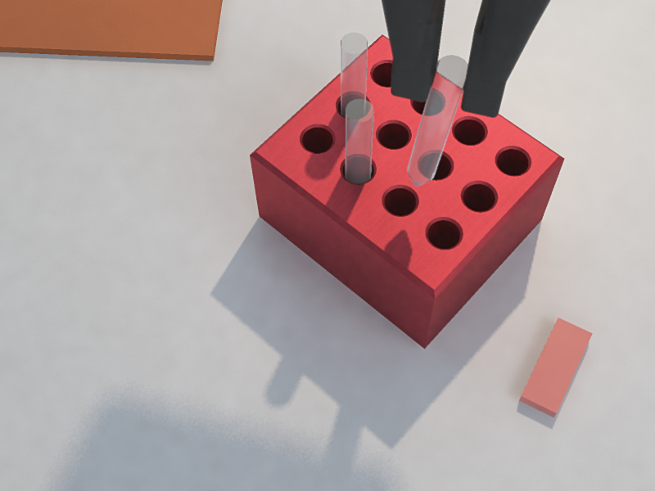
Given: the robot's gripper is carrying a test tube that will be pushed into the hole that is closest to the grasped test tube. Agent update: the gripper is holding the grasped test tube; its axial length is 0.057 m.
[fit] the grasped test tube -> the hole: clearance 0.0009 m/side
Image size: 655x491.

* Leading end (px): (417, 183)
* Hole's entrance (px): (400, 200)
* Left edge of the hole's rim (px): (384, 198)
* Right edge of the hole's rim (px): (416, 202)
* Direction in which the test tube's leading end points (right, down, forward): [-0.07, 0.43, 0.90]
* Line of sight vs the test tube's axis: 31°
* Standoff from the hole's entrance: 12.3 mm
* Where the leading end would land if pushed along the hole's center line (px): (414, 204)
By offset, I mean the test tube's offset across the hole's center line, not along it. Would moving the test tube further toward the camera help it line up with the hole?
No
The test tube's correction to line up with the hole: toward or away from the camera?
Away
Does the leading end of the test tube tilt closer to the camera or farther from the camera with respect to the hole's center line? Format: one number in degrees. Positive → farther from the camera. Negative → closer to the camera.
1
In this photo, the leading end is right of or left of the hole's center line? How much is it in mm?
Right, 4.4 mm
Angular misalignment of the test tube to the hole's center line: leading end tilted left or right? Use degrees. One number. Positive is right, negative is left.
-5
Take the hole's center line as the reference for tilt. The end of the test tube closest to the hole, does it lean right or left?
It leans left.
